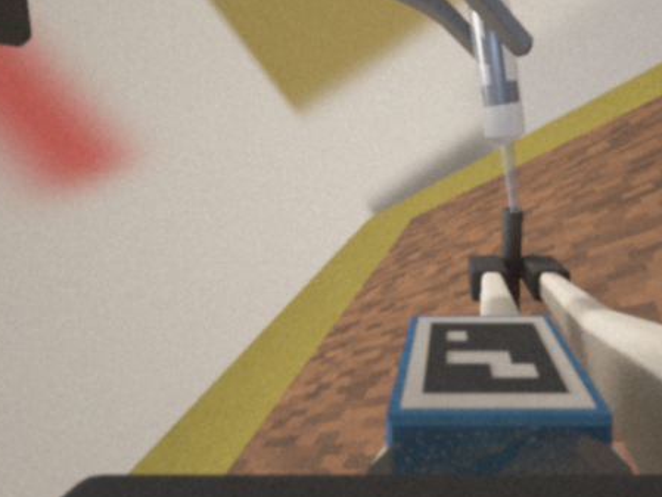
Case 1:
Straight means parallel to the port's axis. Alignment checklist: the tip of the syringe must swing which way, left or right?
left
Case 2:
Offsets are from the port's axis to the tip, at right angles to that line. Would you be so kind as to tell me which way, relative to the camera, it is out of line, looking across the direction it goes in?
Toward the camera
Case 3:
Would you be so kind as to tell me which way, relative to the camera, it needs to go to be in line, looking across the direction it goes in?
Away from the camera
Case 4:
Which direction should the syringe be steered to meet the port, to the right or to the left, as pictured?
It should be steered to the left.
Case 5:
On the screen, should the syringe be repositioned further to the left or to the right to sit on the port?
It should be repositioned further to the left.
